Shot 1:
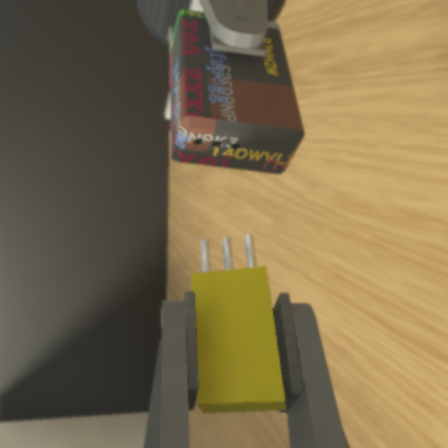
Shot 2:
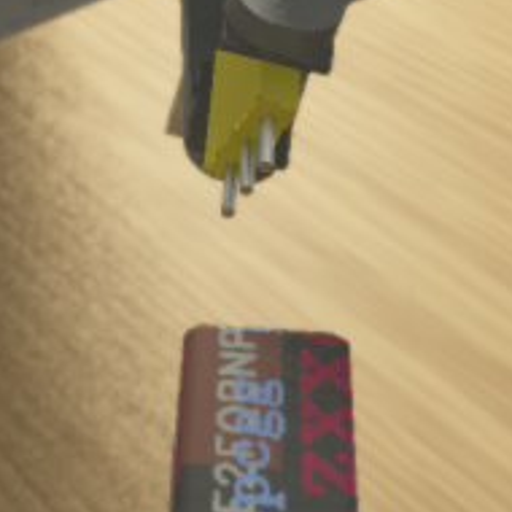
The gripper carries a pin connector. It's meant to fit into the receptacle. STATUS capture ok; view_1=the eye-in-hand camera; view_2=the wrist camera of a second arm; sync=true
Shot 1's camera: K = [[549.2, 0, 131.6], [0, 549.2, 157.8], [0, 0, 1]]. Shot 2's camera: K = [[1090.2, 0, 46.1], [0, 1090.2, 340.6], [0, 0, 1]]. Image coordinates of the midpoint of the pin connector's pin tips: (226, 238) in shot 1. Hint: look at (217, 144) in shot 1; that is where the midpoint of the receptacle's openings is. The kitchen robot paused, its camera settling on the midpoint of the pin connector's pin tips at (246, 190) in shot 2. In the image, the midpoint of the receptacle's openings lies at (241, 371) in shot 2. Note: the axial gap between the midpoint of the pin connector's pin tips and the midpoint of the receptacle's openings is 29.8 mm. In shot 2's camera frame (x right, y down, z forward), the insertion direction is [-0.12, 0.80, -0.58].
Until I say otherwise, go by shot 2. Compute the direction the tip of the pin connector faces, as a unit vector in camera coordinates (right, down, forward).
[-0.16, 0.79, -0.59]
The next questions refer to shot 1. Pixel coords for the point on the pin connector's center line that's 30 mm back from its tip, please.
(238, 370)
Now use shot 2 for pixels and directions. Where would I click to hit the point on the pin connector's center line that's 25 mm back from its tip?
(254, 70)
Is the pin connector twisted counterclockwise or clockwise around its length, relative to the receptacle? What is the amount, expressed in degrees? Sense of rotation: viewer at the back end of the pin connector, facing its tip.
counterclockwise, 23°
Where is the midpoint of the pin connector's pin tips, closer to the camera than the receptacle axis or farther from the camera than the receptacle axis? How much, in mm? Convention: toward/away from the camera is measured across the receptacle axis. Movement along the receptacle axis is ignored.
farther, 0.2 mm
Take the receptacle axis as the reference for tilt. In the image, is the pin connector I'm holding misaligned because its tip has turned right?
No
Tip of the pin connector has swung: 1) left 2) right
1
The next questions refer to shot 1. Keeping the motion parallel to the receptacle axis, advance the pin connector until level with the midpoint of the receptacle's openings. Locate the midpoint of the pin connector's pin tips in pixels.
(218, 145)
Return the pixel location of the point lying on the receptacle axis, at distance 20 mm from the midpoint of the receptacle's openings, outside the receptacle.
(223, 204)
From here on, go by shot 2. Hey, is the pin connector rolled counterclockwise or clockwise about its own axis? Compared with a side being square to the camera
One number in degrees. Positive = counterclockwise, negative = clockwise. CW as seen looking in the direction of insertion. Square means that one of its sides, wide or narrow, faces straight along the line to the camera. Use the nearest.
26
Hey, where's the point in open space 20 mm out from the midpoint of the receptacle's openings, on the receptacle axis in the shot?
(243, 244)
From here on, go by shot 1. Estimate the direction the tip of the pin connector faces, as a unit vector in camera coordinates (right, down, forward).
[0.03, -0.77, 0.63]
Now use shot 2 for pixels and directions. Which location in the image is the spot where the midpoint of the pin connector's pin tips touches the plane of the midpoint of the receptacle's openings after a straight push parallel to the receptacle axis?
(242, 372)
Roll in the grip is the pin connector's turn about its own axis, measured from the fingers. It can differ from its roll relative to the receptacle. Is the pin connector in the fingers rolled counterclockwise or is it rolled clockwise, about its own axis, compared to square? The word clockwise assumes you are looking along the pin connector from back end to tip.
counterclockwise
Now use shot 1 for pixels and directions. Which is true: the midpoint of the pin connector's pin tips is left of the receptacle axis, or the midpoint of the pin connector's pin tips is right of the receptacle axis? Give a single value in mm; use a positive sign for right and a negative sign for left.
0.1
